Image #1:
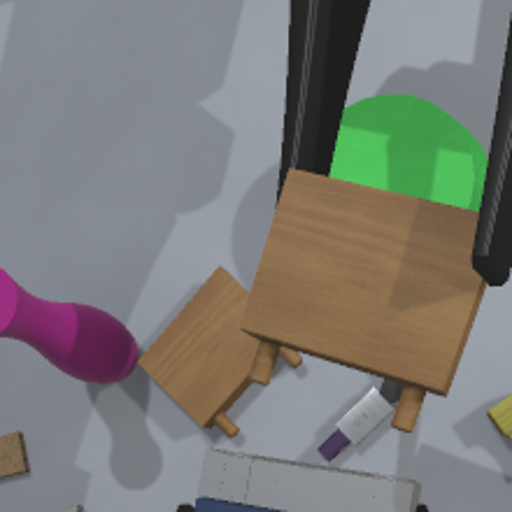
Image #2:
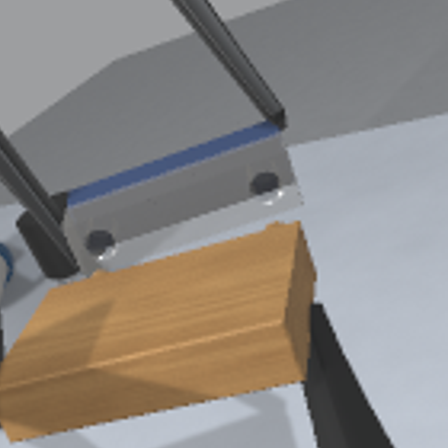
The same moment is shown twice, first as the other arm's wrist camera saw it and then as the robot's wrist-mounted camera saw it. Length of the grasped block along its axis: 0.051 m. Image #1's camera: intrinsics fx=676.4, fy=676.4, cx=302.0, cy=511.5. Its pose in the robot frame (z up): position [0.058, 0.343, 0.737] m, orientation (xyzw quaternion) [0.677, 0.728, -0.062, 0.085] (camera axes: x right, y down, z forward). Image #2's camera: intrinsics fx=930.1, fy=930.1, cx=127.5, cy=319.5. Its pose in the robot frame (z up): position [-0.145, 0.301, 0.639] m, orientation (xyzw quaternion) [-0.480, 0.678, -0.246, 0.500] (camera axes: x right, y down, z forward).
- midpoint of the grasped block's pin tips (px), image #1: (327, 406)
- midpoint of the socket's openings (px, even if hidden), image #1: (312, 466)
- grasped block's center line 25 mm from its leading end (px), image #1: (360, 308)
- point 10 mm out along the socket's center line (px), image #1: (319, 426)
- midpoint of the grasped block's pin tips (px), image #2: (187, 257)
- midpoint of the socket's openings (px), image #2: (181, 217)
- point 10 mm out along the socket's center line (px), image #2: (183, 235)
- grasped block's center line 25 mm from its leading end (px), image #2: (165, 312)
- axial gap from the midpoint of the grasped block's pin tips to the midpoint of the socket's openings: 15.6 mm
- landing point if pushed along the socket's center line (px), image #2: (185, 227)
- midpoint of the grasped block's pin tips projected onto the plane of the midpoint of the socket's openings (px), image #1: (316, 467)
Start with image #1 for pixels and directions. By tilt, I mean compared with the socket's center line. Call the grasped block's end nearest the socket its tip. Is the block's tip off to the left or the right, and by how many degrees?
The left, 8.6°
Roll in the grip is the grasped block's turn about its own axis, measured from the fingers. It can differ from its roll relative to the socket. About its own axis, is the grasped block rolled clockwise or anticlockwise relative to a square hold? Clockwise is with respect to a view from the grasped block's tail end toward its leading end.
anticlockwise
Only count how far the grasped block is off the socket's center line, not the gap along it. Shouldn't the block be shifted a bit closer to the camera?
Yes
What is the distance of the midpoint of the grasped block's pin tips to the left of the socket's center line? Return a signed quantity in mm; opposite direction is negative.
-0.9
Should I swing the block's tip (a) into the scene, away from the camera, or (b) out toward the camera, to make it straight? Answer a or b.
b
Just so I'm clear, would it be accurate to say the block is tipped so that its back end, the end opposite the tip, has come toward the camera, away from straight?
Yes
